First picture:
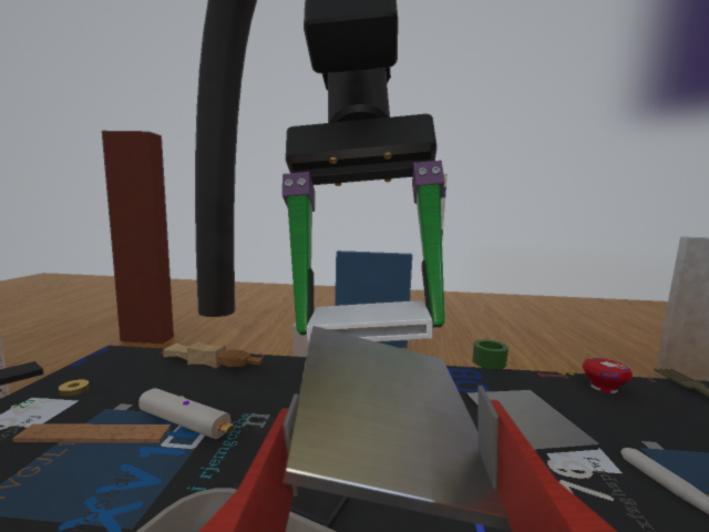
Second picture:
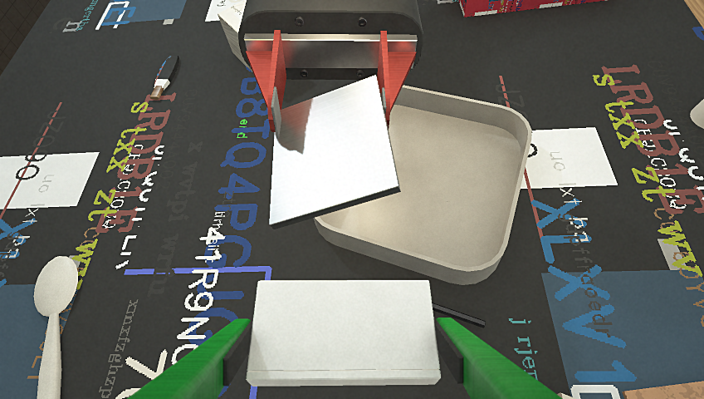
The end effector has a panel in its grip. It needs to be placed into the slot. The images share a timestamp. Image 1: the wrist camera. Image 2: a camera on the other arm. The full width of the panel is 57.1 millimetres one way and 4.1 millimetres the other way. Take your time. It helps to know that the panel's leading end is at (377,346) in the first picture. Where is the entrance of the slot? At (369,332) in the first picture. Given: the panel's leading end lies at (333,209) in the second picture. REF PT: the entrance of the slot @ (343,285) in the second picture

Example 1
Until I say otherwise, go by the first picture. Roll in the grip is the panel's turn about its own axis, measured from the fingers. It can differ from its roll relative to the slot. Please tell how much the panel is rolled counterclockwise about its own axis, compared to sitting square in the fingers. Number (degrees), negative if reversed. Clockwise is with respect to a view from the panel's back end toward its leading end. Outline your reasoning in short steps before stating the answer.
Across its leading end, its midline runs from (311,329) to (440,362)
Square in the fingers, that would run from (310,352) to (445,340)
So it's rolled about 21° clockwise
Answer: -21
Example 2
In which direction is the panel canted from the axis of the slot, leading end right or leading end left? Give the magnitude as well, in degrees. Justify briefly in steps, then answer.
Leading end at (377,346)
50 mm back along its center line: (391,426)
If it were straight, that would be at (379,412)
The difference has a component of 12.5 px right
At about 3.39 px/mm, that's 12.5 / 3.39 = 3.7 mm
Its back end leans asin(3.7 / 50) = 4° that way, so its leading end points left
Answer: Left, 4°
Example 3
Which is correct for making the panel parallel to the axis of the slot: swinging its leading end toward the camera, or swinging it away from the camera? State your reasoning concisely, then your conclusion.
If it were straight, the panel would be seen about 22° from end-on
It's seen about 28° from end-on
Its back end leans 28 - 22 = 6° away from the camera, so its leading end points toward the camera
Answer: Away
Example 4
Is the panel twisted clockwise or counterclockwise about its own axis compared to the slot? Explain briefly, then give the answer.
Across its leading end, its midline runs from (311,329) to (440,362)
Matched to the slot, that would run from (310,352) to (445,341)
So it's rolled about 21° clockwise
Answer: Clockwise
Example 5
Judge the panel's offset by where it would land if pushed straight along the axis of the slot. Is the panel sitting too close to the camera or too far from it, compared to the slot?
Too close
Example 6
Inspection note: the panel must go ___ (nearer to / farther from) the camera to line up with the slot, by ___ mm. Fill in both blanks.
Farther from, 5.4 mm
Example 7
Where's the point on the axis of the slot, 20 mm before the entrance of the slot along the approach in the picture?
(368,347)
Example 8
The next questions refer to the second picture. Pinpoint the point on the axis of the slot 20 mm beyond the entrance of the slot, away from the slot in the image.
(343,239)
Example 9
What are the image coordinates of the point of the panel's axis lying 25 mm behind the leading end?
(330,165)
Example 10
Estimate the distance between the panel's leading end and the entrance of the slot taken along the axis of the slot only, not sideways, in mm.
31.4 mm
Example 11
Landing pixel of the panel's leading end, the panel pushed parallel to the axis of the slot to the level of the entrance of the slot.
(332,280)
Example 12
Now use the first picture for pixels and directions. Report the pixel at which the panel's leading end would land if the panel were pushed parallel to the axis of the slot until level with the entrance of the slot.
(377,322)
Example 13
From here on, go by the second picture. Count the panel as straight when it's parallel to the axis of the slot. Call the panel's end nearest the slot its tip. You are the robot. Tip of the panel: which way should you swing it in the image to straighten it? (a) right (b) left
b
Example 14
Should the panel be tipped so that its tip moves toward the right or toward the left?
Its tip should move toward the left.
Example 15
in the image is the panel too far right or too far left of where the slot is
too far left
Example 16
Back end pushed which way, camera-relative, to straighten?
Toward the camera.
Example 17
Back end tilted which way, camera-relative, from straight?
Away from the camera.
